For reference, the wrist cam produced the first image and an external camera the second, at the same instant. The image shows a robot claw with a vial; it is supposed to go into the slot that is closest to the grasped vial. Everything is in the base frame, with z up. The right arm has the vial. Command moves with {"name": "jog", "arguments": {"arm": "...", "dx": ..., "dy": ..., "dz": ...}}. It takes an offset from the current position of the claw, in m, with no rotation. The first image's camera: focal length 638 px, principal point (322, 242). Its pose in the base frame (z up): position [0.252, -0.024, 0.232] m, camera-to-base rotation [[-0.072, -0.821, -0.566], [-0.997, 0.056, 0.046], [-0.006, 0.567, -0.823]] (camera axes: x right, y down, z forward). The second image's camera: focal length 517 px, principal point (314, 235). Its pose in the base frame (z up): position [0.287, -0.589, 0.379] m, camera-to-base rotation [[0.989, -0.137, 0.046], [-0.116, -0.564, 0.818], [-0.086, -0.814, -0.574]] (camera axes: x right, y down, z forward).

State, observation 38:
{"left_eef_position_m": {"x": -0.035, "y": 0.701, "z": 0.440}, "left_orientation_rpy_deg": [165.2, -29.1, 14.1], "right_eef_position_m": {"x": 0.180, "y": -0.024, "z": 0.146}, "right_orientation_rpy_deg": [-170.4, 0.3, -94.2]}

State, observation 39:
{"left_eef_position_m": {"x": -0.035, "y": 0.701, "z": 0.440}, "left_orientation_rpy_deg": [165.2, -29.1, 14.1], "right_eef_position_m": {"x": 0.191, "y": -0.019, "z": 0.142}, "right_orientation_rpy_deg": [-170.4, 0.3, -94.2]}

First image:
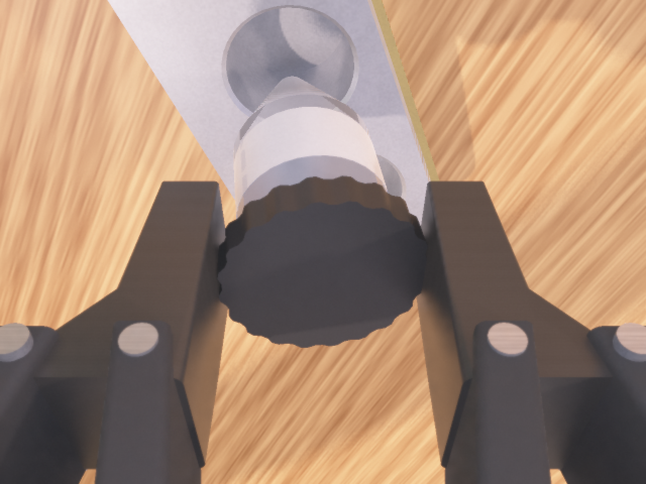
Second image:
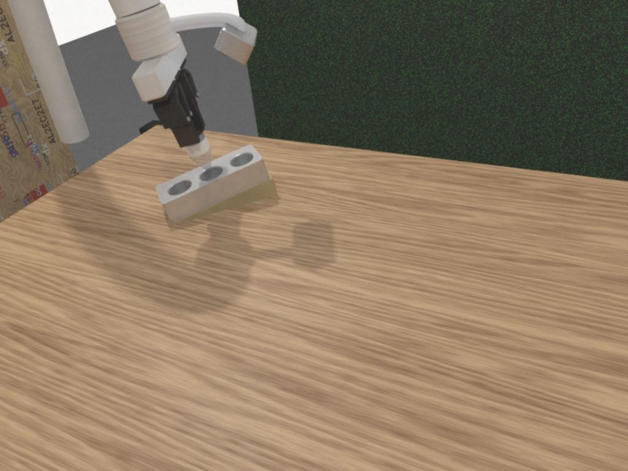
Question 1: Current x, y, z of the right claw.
{"x": 0.191, "y": -0.019, "z": 0.142}
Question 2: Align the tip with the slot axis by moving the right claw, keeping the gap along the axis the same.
{"name": "jog", "arguments": {"arm": "right", "dx": 0.001, "dy": 0.000, "dz": 0.000}}
